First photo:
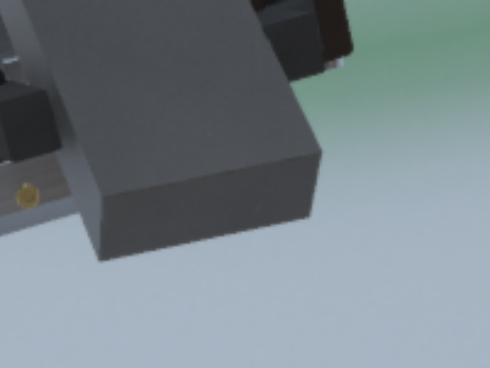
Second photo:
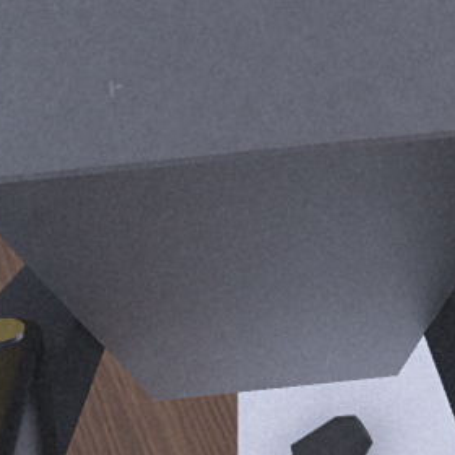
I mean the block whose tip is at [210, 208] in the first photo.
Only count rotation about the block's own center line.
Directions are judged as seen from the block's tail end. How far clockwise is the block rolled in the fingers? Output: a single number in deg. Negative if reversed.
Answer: -6
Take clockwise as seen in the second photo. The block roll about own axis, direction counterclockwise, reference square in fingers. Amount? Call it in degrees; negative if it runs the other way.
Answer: 6
